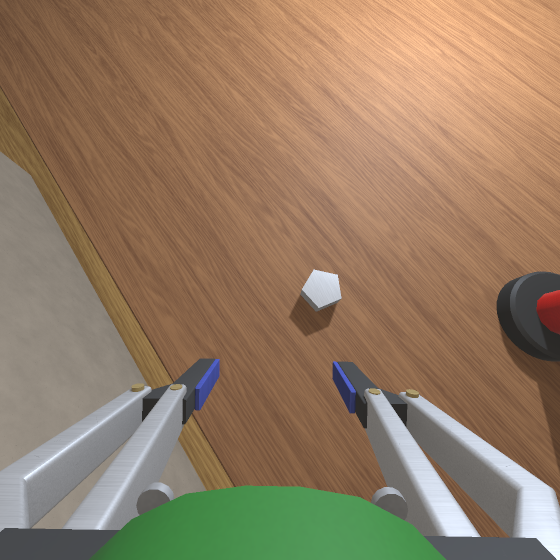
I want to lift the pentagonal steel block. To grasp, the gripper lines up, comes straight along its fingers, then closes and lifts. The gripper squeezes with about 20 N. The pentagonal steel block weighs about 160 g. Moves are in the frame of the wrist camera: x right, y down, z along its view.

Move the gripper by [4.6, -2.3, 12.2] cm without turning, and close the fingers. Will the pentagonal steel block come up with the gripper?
No.
